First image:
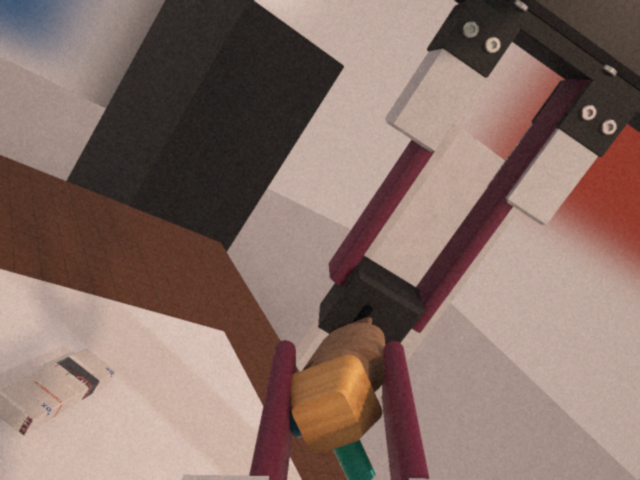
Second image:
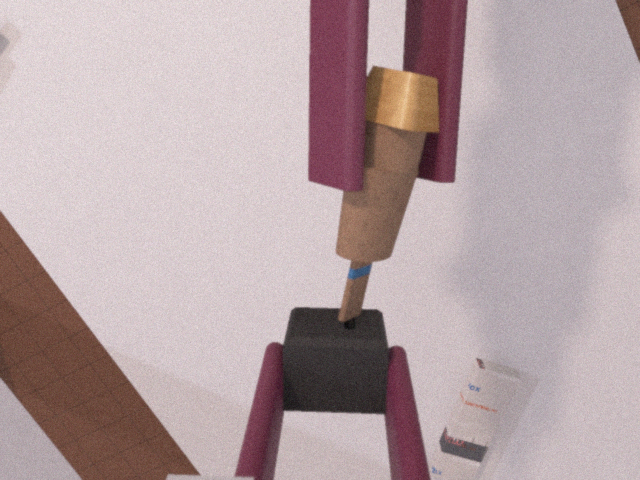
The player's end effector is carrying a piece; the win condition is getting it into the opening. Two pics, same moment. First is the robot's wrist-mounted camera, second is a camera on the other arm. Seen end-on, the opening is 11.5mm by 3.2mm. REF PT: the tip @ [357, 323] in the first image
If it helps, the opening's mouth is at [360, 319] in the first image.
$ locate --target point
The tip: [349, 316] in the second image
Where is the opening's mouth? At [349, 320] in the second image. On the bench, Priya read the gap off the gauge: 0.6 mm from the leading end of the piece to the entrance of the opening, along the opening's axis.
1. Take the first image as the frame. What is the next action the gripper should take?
Tilt the piece's back end 7° right and 8° to the far side, pivoting on its tip. Roll it 32° counterclockwise, as seen from its back end. Move the piece 1 mm right and 1 mm to the near side. Then slide it straight in.

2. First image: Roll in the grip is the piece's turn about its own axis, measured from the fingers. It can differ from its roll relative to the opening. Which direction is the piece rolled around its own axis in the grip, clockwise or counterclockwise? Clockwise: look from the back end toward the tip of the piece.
counterclockwise
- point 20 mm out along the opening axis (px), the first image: [362, 349]
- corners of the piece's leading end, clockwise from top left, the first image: [343, 326], [369, 316], [372, 321], [345, 331]
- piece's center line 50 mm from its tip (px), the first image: [336, 392]
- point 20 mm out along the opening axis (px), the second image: [351, 248]
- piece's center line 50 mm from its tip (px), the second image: [391, 133]
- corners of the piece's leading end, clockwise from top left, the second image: [337, 319], [355, 311], [361, 313], [343, 322]
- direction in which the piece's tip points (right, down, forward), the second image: [-0.19, 0.94, 0.28]
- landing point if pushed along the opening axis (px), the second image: [349, 318]
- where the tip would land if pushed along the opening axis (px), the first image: [357, 322]

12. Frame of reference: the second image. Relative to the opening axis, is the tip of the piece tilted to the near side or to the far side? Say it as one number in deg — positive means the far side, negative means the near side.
1

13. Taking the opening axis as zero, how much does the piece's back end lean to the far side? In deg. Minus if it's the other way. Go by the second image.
-1
